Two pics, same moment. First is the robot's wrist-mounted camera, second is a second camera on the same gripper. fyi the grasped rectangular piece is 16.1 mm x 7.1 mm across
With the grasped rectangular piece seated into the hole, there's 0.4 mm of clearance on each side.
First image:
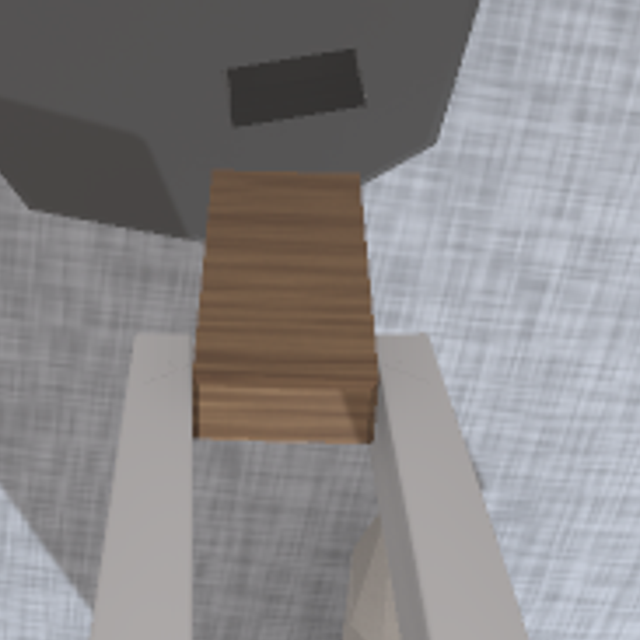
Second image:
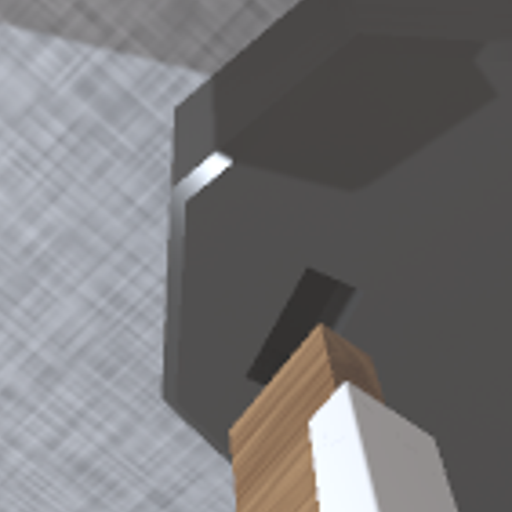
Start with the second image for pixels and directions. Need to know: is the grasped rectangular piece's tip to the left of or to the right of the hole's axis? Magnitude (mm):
1.5 mm left

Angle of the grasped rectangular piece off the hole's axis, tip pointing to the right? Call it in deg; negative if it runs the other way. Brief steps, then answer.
Tip at (299, 391)
10 mm back along its center line: (307, 436)
If it were straight, that would be at (305, 439)
The difference has a component of 2.5 px to the right
At about 9.69 px/mm, that's 2.5 / 9.69 = 0.3 mm
Its back end leans asin(0.3 / 10) = 2° that way, so its tip points to the left
Answer: -2

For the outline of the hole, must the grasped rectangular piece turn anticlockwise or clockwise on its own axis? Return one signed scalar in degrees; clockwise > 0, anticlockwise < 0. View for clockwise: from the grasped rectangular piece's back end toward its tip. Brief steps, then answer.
Across its tip, its midline runs from (258, 439) to (341, 342)
Matched to the hole, that would run from (269, 444) to (330, 336)
So it's rolled about 11° clockwise
Answer: -11

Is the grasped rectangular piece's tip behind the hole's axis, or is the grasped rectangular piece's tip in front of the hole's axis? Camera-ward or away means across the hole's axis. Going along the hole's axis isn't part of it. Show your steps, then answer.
The second image: tip at (299, 391), hole at (304, 335)
The first image: tip at (284, 197), hole at (294, 88)
Let g be the gap along the axis, d the offset away from the second image's camera, and s the offset to the right in the second image
s ≈ -1.5 mm
In the second image it looks 6.0 mm out along the axis: 0.47 g + 0.88 d + 0.01 s = 6.0
In the first image it looks 11.8 mm out along the axis: 0.41 g - 0.54 d - 0.74 s = 11.8
Solving: g = 20.6 mm, d = -4.2 mm
Answer: in front

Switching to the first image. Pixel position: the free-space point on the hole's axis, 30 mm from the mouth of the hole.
(309, 205)

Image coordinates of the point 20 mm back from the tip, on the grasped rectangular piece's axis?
(284, 295)

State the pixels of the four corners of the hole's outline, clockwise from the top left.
(220, 70), (357, 47), (366, 106), (231, 128)

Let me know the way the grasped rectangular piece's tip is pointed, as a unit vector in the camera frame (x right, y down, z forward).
[0.07, -0.45, 0.89]

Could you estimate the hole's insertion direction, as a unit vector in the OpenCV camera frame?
[0.03, -0.44, 0.90]

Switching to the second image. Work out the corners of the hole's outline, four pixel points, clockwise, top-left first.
(307, 266), (365, 292), (301, 400), (245, 377)

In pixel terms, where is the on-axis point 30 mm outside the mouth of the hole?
(323, 468)

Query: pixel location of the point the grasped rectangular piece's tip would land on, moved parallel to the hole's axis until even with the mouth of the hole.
(288, 306)

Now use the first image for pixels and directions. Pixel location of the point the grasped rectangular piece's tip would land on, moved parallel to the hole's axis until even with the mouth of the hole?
(277, 118)

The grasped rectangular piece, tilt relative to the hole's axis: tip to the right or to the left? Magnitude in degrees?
3° right

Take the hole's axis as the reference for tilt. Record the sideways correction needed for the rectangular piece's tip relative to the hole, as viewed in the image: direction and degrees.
Left, 3°

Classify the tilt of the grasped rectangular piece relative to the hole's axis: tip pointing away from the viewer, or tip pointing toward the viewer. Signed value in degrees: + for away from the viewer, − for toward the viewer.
0
